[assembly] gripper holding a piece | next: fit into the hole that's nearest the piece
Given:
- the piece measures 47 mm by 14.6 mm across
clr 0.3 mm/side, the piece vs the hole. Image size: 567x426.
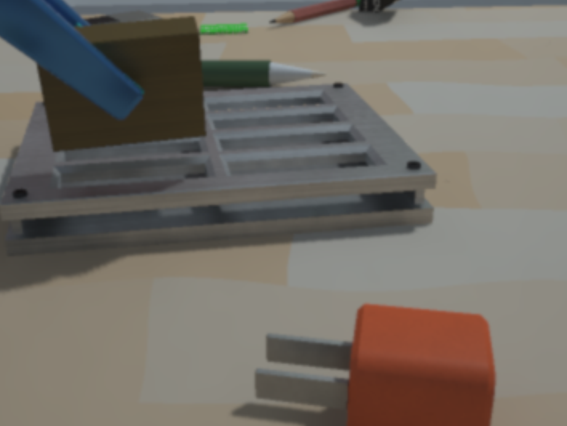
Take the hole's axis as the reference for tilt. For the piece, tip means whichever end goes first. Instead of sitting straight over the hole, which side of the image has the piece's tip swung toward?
Right
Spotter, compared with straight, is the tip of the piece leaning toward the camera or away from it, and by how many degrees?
Away from the camera, 9°
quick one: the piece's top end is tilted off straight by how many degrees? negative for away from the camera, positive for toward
+9°
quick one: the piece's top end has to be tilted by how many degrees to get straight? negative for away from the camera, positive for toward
-9°
